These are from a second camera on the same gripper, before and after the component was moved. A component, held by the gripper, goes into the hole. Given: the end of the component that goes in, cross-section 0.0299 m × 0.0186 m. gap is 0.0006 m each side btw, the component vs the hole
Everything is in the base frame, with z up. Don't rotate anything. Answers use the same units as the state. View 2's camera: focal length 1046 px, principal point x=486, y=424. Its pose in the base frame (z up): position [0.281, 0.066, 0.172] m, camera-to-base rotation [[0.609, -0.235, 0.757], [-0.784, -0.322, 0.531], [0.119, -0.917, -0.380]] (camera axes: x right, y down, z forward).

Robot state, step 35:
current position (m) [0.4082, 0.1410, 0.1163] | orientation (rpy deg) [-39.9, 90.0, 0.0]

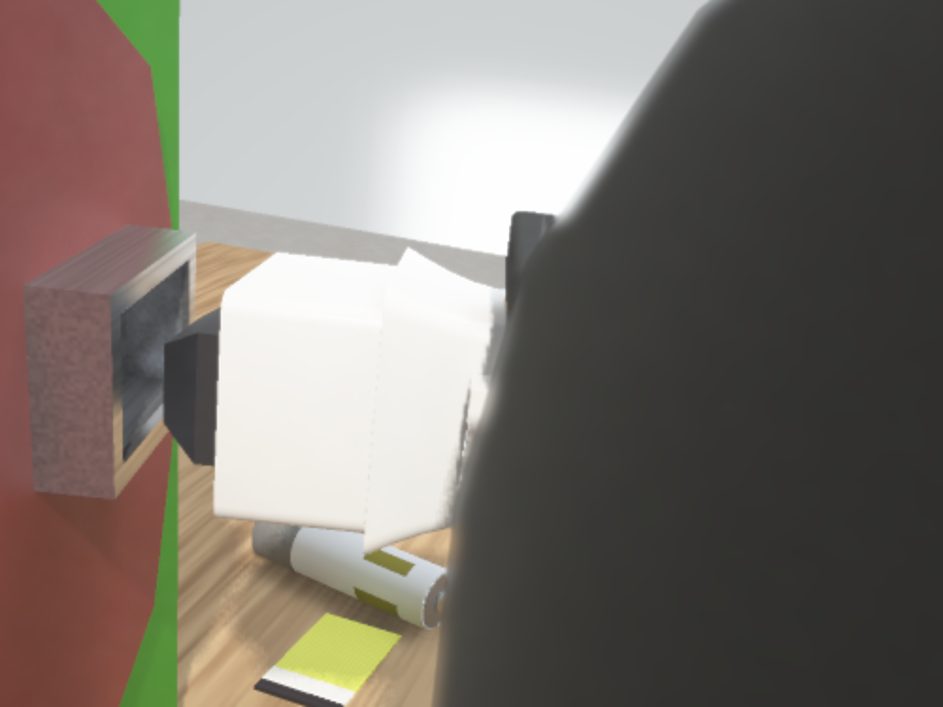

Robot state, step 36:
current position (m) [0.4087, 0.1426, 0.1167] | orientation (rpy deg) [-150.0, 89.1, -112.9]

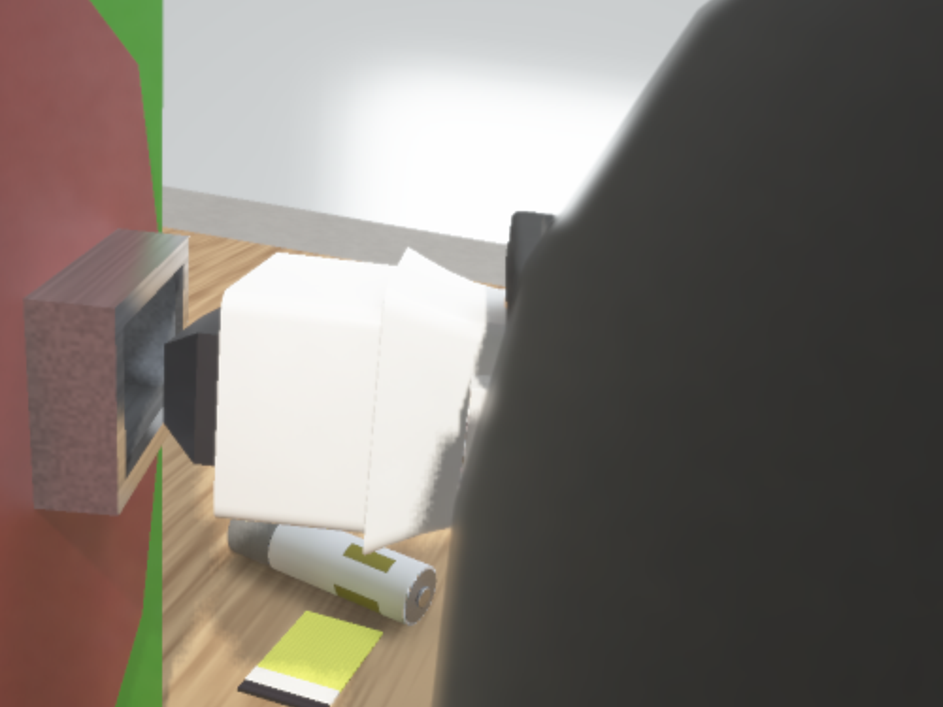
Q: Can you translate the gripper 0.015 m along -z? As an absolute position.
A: [0.4087, 0.1426, 0.1017]
